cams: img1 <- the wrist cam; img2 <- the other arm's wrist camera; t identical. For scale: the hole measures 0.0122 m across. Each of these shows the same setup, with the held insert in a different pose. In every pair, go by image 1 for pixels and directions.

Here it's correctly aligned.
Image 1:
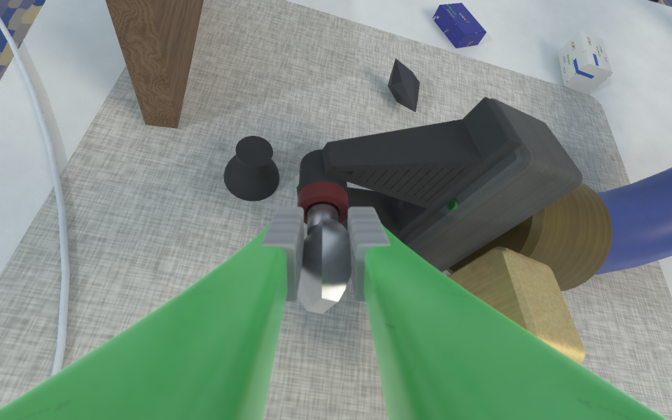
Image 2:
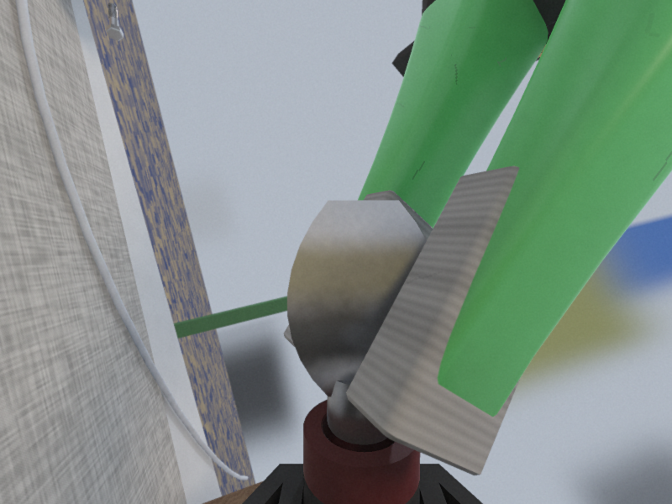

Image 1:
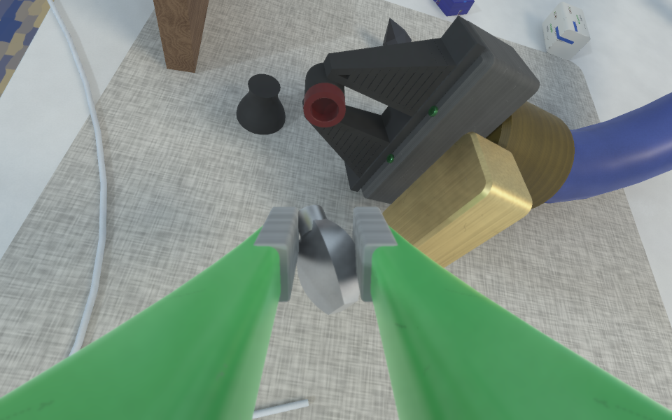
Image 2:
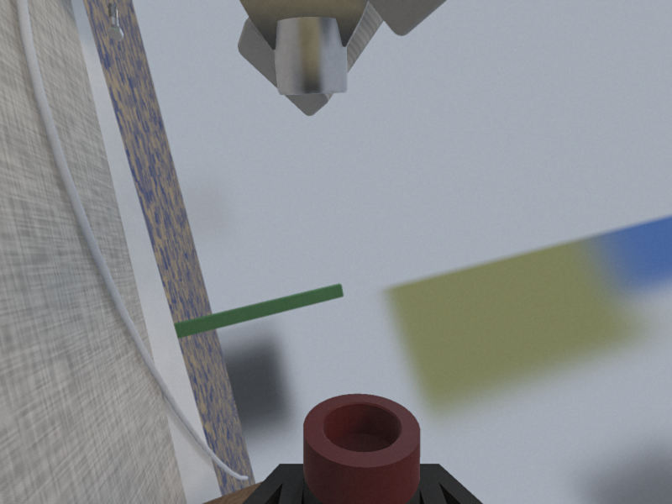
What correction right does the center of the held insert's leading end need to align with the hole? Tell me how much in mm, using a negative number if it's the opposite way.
5.3

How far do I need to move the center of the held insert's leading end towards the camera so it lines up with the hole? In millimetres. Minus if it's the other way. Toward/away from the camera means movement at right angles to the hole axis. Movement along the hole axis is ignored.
5.8
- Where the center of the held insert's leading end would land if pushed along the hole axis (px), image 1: (312, 120)

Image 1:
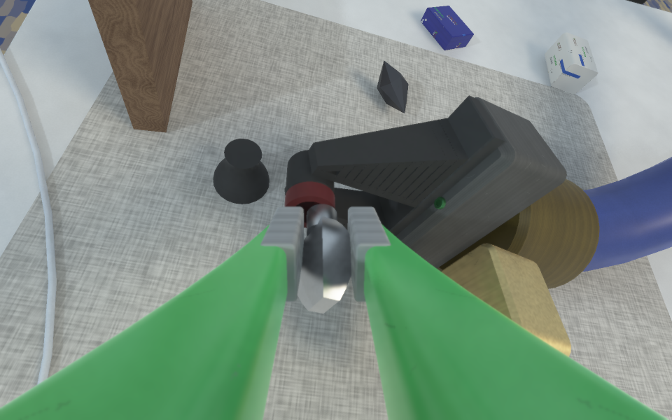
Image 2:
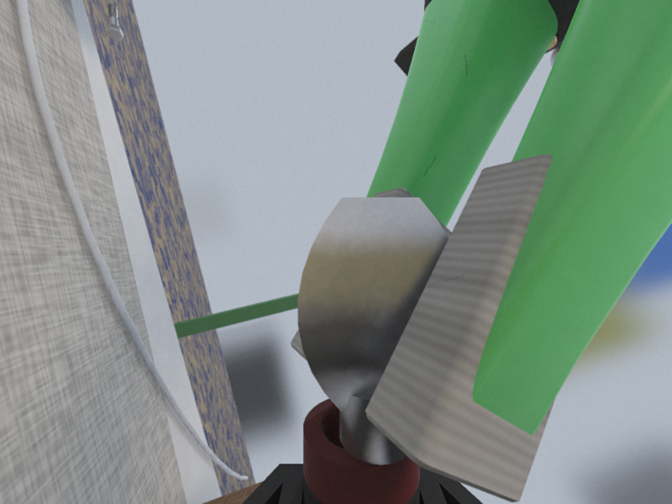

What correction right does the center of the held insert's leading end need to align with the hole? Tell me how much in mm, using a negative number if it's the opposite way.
-4.3
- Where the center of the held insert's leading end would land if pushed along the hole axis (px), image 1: (321, 212)

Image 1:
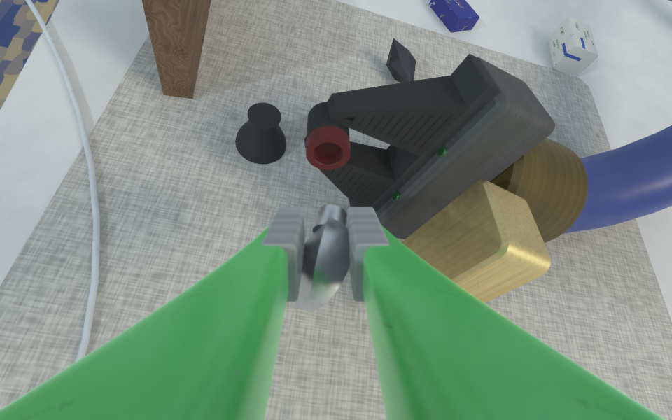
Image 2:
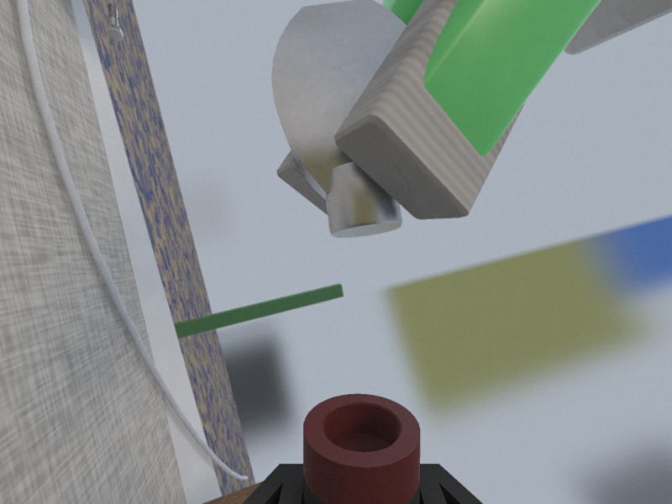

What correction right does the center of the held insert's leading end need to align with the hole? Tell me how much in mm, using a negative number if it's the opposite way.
-1.5

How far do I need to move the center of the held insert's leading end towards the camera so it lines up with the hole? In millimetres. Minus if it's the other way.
0.2
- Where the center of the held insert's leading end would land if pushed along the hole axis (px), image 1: (331, 154)

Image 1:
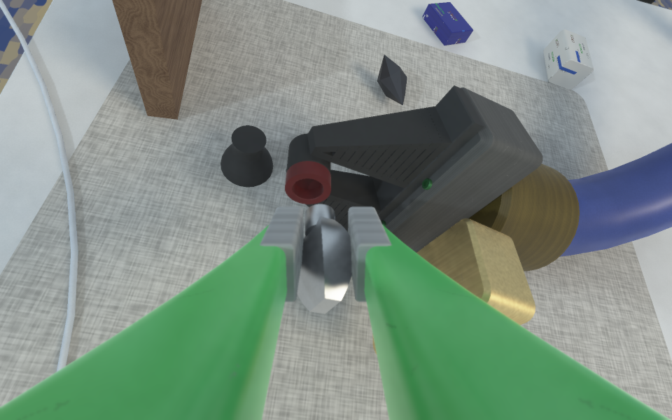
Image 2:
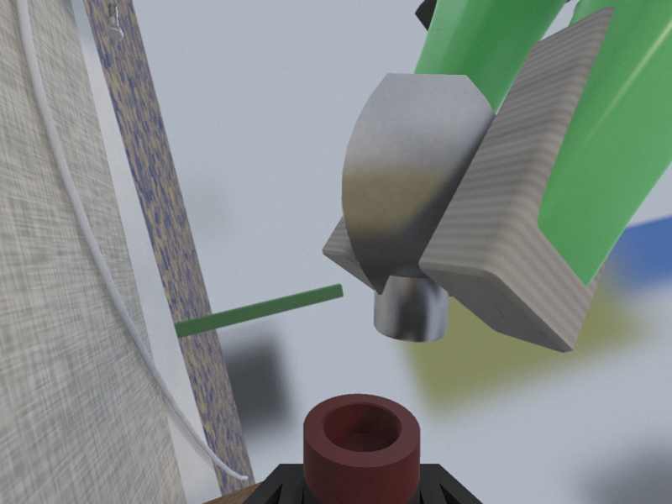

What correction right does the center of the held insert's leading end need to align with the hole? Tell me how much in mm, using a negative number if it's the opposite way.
-4.6

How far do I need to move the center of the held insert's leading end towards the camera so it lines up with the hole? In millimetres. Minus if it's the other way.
-5.6
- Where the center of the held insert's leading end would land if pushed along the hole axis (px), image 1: (320, 180)

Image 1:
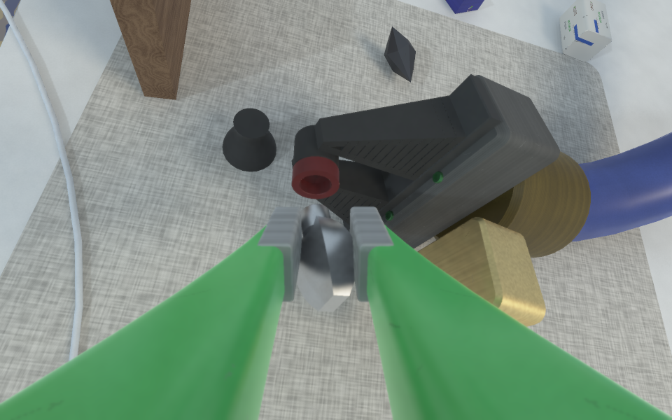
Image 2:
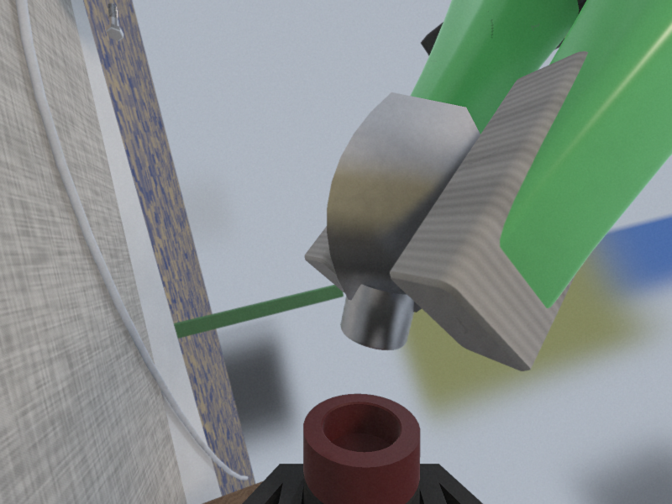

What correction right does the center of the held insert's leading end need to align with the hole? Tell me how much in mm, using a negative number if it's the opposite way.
0.2

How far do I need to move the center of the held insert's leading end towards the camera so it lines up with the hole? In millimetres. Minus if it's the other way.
-2.2
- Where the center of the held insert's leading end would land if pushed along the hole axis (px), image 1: (315, 181)
